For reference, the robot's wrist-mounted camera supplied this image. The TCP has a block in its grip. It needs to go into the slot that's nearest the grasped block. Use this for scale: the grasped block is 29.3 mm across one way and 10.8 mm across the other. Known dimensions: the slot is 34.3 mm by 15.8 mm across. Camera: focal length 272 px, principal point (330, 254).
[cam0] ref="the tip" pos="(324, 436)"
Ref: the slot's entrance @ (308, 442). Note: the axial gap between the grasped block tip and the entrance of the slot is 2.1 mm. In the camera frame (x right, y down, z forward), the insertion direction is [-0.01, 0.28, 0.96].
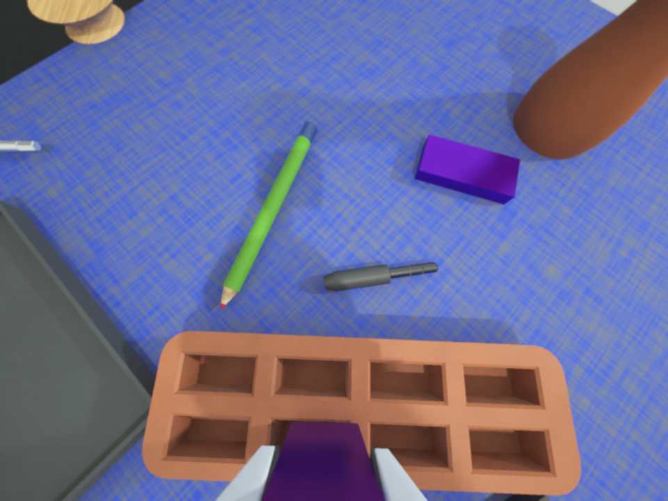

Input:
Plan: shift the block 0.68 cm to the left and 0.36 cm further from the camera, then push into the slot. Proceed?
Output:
Yes. It's already straight, so go ahead.
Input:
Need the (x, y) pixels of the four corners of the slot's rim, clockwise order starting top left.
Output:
(271, 420), (347, 423), (346, 465), (267, 461)
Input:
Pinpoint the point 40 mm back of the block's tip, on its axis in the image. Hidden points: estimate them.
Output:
(323, 488)
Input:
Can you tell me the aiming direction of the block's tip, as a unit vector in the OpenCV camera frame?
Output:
[-0.01, 0.26, 0.97]
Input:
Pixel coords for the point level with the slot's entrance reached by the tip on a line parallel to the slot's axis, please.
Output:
(324, 434)
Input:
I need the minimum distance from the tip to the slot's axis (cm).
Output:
0.77 cm
